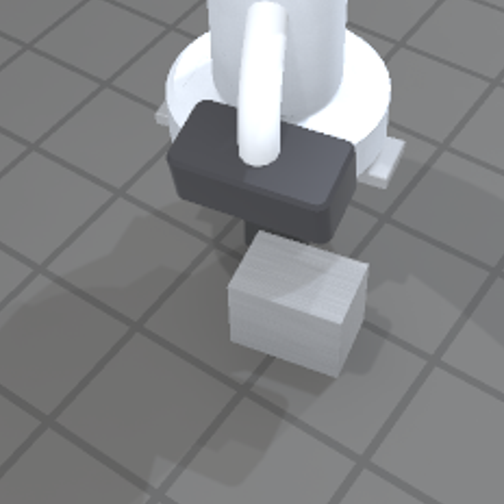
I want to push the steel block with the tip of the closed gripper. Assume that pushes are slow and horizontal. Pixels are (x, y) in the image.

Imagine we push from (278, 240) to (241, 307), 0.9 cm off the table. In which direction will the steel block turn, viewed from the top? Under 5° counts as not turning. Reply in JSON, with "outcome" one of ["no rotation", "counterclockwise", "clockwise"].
{"outcome": "counterclockwise"}
